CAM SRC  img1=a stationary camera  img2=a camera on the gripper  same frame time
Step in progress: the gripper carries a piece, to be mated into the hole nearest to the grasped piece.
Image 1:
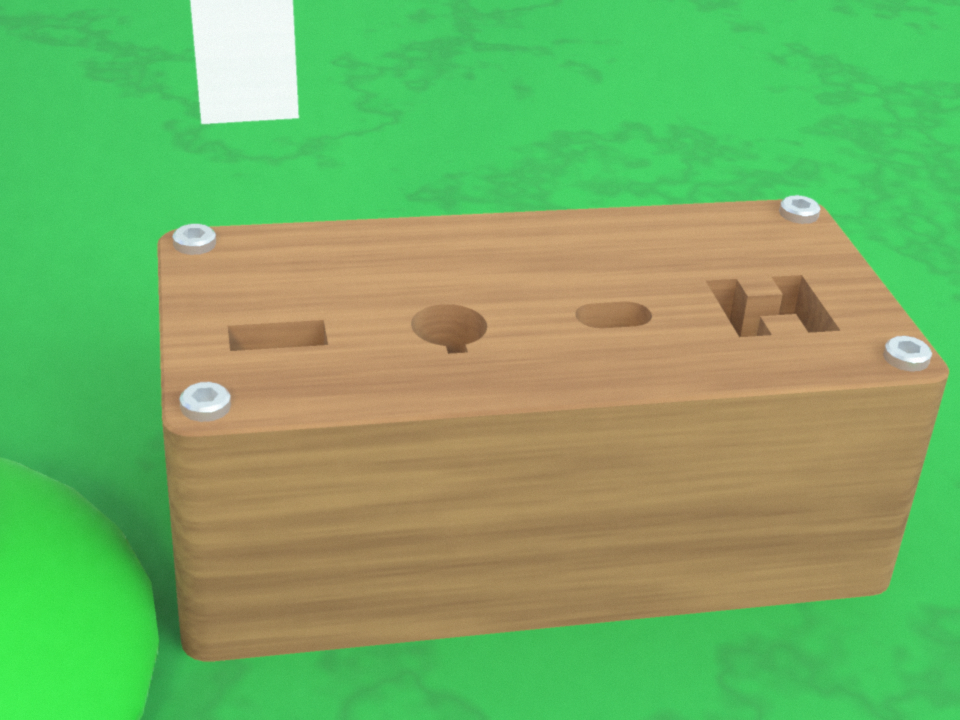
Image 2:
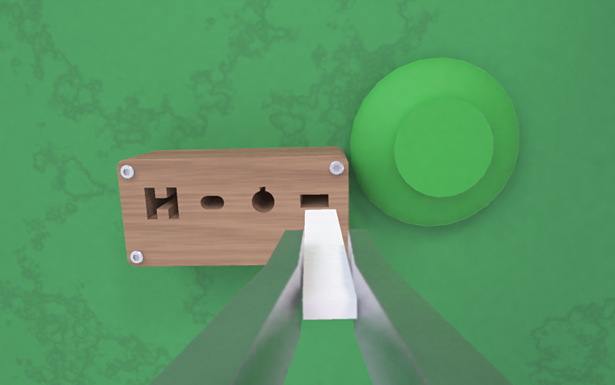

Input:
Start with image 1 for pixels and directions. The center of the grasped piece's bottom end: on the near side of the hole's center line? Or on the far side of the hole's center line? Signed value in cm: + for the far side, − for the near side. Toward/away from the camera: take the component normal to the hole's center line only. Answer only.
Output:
-0.23
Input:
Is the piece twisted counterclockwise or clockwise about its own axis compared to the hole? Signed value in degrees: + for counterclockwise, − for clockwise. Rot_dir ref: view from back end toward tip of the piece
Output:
0
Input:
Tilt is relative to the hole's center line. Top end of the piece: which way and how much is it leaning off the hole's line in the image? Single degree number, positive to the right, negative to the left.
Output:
-2°
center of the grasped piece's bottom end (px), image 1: (249, 112)
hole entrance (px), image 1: (277, 335)
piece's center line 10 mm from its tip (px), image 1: (243, 35)
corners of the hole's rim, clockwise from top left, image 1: (227, 325), (323, 320), (328, 345), (229, 351)
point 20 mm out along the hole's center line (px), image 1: (274, 206)
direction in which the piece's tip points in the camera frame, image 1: [-0.02, 0.83, 0.55]
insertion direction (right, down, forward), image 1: [-0.05, 0.82, 0.56]
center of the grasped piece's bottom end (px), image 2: (320, 215)
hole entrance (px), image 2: (314, 200)
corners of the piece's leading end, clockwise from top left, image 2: (305, 210), (335, 209), (335, 221), (305, 221)
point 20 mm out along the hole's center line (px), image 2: (313, 211)
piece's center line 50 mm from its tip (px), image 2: (325, 266)
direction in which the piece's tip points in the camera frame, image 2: [0.00, -0.22, 0.97]
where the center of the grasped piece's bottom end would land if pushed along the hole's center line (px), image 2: (320, 196)
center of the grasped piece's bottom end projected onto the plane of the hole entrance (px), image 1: (257, 345)
